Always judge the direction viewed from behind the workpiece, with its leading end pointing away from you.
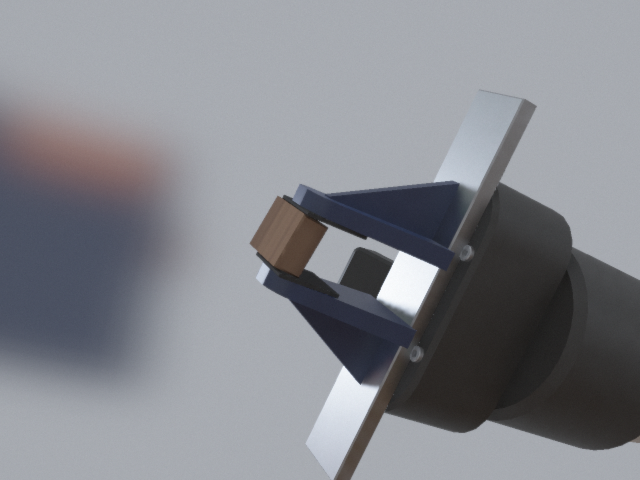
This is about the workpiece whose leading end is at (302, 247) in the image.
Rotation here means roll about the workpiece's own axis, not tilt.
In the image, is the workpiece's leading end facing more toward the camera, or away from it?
toward
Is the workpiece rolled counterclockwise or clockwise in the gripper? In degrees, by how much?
6° counterclockwise
